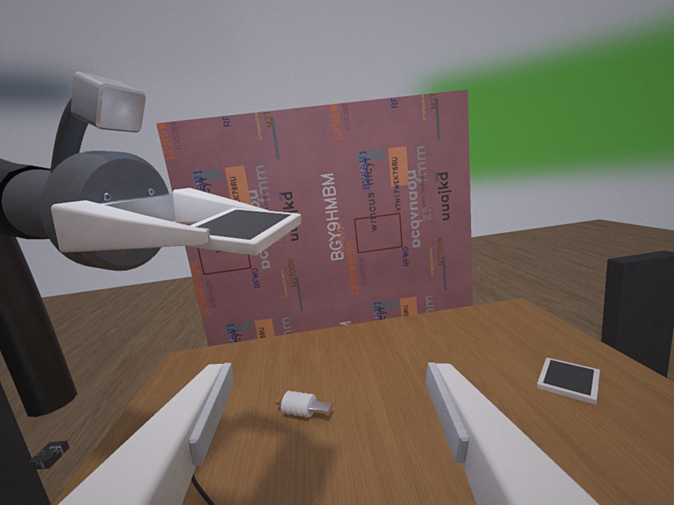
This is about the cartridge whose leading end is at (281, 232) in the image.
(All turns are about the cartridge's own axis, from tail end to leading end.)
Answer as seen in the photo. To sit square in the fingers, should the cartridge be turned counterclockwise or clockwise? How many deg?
6° clockwise
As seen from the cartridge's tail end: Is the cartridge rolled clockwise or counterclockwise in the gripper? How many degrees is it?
6° clockwise
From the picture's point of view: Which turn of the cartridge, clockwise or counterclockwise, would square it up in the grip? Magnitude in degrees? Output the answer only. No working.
6° clockwise
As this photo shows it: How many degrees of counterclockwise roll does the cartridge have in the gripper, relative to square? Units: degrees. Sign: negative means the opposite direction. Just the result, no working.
6
